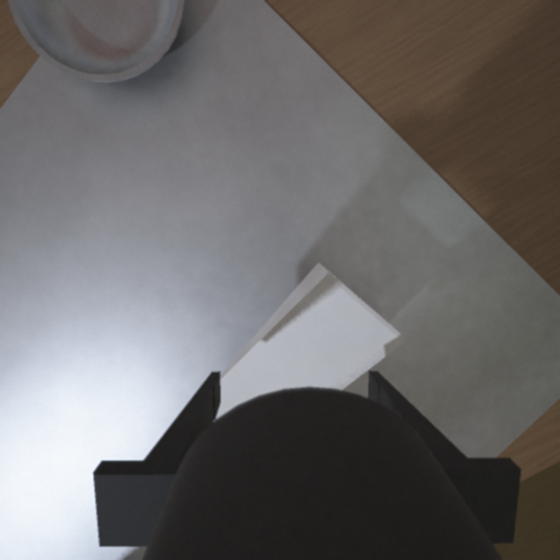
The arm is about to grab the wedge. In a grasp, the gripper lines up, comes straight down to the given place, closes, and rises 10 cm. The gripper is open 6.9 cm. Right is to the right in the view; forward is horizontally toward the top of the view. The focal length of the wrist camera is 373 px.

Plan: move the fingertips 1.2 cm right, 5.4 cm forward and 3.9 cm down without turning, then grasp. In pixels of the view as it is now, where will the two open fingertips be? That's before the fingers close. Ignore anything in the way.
(251, 261) and (376, 261)

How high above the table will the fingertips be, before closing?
1.0 cm

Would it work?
No

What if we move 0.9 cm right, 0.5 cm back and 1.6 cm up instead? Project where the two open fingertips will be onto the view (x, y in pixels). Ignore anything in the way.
(235, 414) and (396, 413)

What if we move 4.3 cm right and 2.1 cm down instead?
(309, 368) and (440, 367)

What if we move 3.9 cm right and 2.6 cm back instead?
(303, 437) and (447, 436)

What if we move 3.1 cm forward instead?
(218, 322) and (370, 321)

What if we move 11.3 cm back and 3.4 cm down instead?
(233, 537) and (347, 536)

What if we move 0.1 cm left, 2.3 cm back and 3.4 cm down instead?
(229, 398) and (350, 397)
